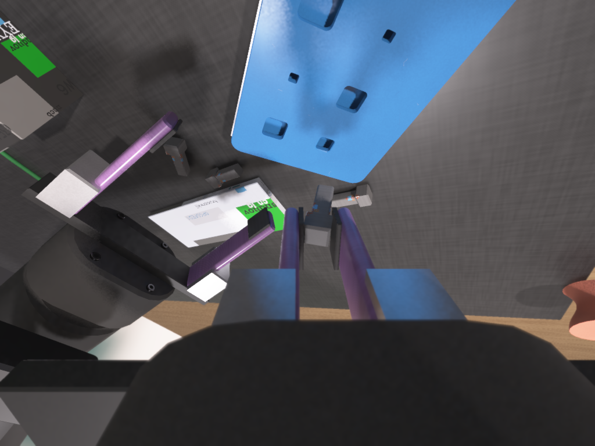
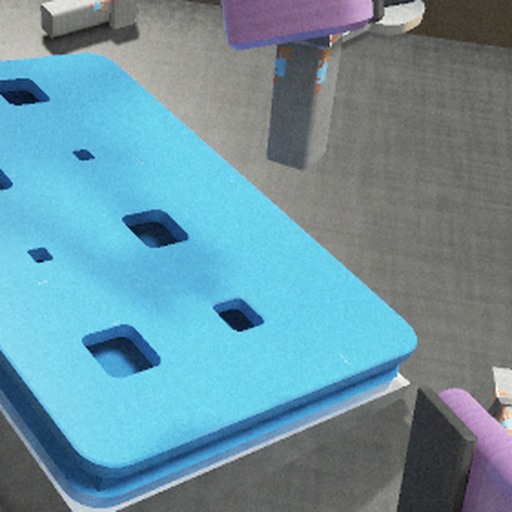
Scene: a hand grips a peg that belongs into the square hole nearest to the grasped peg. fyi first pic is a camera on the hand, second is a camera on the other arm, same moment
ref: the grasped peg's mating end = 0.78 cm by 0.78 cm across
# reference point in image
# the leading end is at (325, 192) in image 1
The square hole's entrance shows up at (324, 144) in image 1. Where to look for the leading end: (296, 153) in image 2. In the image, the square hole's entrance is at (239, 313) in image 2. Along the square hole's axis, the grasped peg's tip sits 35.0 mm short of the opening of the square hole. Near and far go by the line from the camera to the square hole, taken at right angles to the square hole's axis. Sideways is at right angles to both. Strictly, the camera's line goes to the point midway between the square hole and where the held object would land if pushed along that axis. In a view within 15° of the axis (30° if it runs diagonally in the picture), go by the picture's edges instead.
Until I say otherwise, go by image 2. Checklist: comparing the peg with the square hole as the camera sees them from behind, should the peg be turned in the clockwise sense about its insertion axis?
Yes
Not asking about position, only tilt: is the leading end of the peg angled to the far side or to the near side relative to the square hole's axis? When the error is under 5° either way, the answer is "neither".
far side
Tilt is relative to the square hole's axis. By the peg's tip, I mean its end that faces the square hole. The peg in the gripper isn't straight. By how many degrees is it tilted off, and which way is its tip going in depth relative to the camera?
7°, tip away from the camera
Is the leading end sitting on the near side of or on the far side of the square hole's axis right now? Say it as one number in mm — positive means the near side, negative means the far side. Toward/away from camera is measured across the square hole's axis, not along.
0.7
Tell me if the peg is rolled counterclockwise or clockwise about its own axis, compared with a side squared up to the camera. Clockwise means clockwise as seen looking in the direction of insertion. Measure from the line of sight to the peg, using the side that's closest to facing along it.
clockwise
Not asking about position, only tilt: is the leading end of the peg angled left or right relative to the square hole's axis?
right
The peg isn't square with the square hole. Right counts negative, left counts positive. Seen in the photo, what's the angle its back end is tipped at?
14°
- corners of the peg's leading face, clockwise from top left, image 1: (317, 184), (334, 186), (332, 199), (316, 197)
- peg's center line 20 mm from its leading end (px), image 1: (319, 220)
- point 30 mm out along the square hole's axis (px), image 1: (326, 186)
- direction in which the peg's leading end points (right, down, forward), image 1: [0.20, -0.69, 0.70]
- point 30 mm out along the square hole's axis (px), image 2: (295, 181)
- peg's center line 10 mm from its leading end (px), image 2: (303, 97)
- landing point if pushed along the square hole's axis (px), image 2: (230, 311)
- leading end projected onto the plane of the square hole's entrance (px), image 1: (323, 142)
